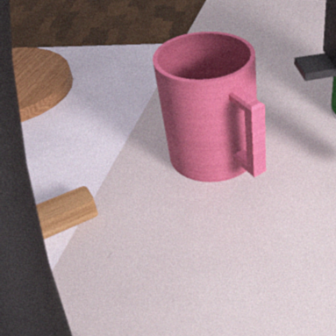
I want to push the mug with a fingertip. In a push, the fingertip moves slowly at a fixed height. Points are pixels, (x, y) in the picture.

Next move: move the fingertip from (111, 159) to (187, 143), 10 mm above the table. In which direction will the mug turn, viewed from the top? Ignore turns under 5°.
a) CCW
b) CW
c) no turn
b
